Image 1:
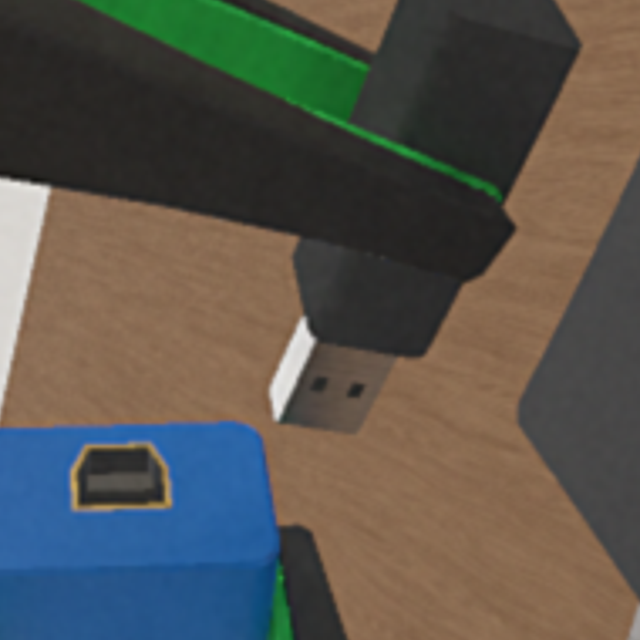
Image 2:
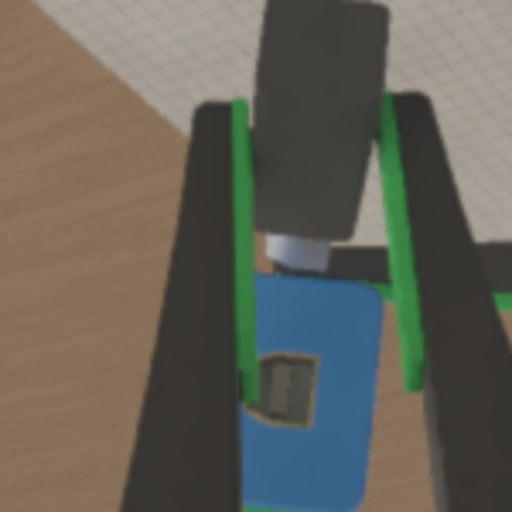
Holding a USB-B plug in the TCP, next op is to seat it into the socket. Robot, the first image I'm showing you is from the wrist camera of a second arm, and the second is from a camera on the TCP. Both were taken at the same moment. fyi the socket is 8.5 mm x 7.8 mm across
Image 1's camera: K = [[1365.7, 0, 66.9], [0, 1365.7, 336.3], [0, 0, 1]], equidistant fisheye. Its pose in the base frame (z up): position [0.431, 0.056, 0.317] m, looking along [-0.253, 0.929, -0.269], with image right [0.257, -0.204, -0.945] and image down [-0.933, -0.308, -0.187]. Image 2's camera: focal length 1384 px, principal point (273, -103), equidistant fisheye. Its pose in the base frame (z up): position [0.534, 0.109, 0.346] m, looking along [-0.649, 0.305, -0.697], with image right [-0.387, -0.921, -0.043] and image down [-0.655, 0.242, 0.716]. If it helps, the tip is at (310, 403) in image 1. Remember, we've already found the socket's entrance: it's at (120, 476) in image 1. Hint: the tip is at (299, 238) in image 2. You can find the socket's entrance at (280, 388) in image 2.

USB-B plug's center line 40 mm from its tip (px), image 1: (479, 39)
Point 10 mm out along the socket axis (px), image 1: (120, 401)
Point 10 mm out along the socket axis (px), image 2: (279, 382)
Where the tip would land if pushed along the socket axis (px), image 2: (298, 251)
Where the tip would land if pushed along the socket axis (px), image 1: (301, 472)
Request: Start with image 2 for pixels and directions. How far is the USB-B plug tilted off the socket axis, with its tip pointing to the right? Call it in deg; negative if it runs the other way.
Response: -3
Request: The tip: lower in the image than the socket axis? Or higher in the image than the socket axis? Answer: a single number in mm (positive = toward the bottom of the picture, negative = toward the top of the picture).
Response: -17.7
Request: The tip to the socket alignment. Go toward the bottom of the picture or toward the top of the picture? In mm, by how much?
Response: Down, 17.7 mm
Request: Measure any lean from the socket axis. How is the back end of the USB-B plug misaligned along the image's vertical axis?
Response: Tilted up
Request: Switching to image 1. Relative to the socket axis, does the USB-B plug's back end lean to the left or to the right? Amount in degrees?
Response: Right, 15°
